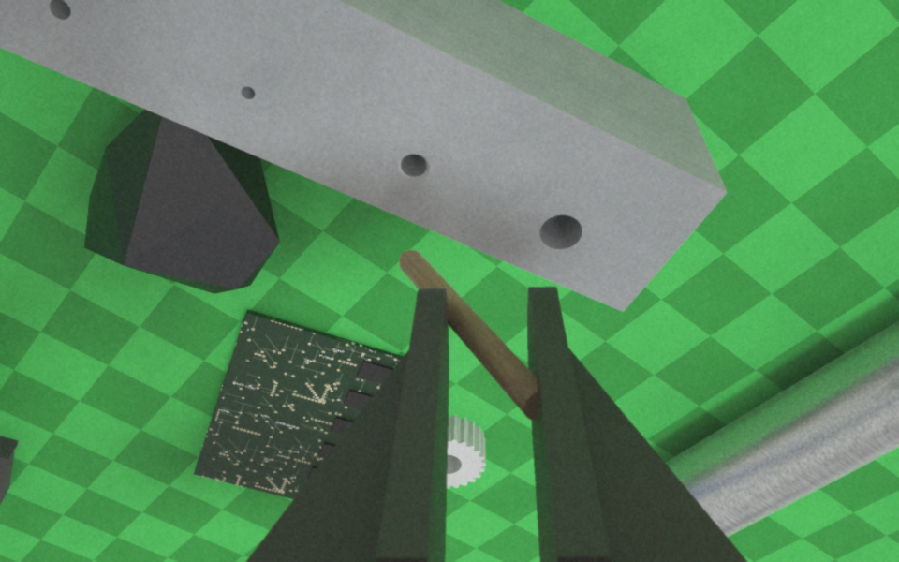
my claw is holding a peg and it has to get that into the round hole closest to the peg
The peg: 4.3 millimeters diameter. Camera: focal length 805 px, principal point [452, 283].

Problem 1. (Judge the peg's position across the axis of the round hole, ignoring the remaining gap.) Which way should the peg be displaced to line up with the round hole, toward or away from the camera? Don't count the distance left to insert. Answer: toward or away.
toward
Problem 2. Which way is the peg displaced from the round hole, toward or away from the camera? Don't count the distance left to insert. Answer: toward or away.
away
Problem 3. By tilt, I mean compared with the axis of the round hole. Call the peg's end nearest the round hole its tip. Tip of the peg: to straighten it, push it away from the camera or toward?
Toward
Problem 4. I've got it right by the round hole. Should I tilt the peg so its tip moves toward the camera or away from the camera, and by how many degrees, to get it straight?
Tip toward the camera, 17°
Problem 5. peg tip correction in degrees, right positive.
22
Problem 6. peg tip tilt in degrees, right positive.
-22
